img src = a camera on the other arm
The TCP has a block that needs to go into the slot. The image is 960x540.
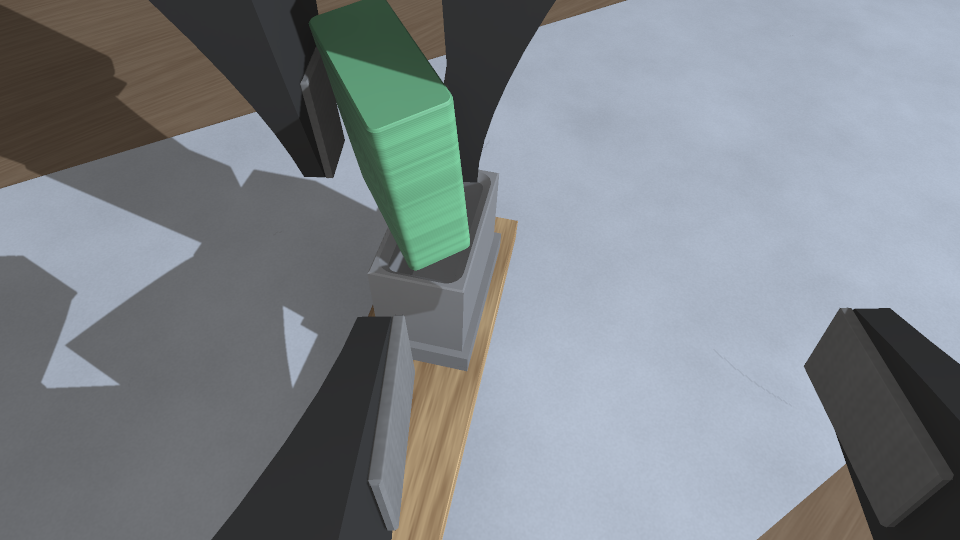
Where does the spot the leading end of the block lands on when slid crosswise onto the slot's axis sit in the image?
(438, 211)
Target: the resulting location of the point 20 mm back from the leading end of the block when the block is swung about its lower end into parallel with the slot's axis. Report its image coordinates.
(409, 144)
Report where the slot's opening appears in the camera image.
(438, 218)
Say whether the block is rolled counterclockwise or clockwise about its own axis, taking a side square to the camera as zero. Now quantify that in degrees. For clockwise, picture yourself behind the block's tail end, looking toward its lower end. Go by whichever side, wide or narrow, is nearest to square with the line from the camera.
11.9° counterclockwise
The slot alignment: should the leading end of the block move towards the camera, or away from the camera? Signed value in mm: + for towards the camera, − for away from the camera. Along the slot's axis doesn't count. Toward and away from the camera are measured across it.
1.4
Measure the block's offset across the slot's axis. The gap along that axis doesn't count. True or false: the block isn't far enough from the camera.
False
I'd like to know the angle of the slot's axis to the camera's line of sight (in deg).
43.7
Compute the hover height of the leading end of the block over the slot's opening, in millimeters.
2.5
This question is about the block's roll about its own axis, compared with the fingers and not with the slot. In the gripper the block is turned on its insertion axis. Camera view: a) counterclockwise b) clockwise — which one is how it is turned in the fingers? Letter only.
a
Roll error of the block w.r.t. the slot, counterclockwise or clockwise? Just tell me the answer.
counterclockwise
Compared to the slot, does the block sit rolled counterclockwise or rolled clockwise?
counterclockwise
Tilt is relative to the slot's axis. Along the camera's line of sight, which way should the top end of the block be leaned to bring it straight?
Away from the camera
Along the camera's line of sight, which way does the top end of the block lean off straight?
Toward the camera
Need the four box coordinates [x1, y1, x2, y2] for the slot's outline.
[385, 167, 485, 278]
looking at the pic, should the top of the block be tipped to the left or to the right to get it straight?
right
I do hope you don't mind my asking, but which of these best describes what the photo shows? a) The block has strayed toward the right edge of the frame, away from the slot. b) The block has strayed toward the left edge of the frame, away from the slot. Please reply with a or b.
b
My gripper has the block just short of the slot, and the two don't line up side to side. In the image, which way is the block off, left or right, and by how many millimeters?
Left, 6.0 mm
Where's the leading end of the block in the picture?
(414, 208)
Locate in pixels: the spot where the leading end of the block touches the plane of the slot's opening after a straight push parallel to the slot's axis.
(414, 215)
